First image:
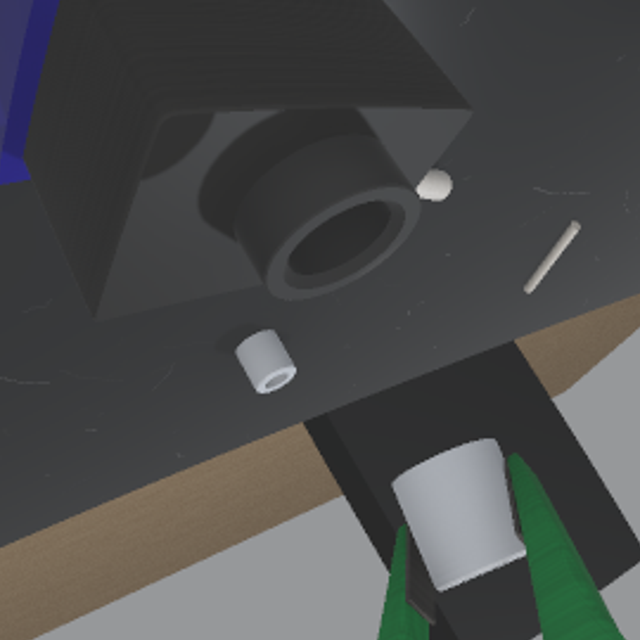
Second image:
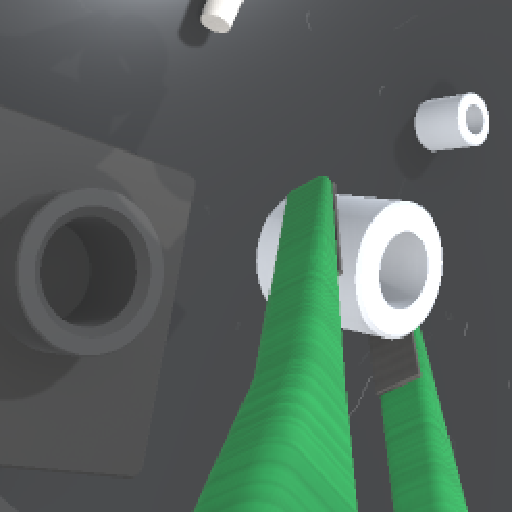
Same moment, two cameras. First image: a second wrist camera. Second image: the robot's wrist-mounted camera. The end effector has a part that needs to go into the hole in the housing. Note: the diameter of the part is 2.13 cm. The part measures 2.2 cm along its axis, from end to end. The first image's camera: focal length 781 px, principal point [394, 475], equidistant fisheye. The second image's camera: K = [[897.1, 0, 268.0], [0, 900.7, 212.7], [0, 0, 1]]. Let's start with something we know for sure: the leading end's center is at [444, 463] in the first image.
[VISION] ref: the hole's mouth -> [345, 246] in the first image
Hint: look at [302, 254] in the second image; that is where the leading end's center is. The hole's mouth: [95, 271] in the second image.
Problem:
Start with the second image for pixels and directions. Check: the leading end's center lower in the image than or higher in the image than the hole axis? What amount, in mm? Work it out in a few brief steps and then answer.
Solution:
Leading end at [302, 254], hole at [95, 271]
Gap along the axis ≈ 41.4 mm
Pushed straight in, it lands at [162, 257]
Its miss has a component of 13.8 px up in the image
Scale that way ≈ 5.04 px/mm
Offset = 13.8 / 5.04 = 2.7 mm
So: Higher, 2.7 mm
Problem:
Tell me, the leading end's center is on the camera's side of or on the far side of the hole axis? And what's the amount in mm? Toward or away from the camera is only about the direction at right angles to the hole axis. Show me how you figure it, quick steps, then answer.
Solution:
The second image: leading end at [302, 254], hole at [95, 271]
The first image: leading end at [444, 463], hole at [345, 246]
Let g be the gap along the axis, d the offset away from the second image's camera, and s the offset downward in the second image
s ≈ -2.7 mm
In the second image it looks 34.6 mm out along the axis: 0.51 g + 0.86 d + 0.01 s = 34.6
In the first image it looks 43.8 mm out along the axis: 0.9 g + 0.37 d - 0.23 s = 43.8
Solving: g = 41.6 mm, d = 15.6 mm
So: Far side, 15.6 mm
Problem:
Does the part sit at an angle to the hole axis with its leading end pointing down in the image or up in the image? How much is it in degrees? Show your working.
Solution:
Leading end at [302, 254]
20 mm back along its center line: [394, 268]
If it were straight, that would be at [392, 252]
The difference has a component of 16.1 px down in the image
At about 6.52 px/mm, that's 16.1 / 6.52 = 2.5 mm
Its rear end leans asin(2.5 / 20) = 7° that way, so its leading end points up in the image
So: Up, 7 degrees
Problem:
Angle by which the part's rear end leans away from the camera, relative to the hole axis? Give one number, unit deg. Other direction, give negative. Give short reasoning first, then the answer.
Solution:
If it were straight, the part would be seen about 44° from end-on
It's seen about 46° from end-on
Its rear end leans 46 - 44 = 2° away from the camera, so its leading end points towards the camera
So: 2
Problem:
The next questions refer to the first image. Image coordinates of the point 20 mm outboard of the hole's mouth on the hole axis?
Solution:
[400, 333]
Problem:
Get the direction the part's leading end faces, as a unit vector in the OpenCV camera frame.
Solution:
[-0.39, -0.91, 0.18]
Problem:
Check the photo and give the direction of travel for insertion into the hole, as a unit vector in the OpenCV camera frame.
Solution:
[-0.50, -0.85, 0.16]
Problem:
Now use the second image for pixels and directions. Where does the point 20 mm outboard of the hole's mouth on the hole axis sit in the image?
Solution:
[154, 271]
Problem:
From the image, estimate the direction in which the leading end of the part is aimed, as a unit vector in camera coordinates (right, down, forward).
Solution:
[-0.69, -0.08, 0.72]
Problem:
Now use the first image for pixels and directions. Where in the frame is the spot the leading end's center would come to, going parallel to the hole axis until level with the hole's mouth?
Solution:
[337, 288]
